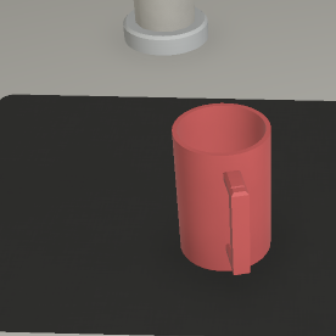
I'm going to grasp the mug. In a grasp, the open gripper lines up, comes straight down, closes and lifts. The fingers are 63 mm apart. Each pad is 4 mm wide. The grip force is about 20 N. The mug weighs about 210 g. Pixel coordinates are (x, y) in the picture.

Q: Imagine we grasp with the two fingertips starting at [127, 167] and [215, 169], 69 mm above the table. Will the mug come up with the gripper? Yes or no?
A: Yes
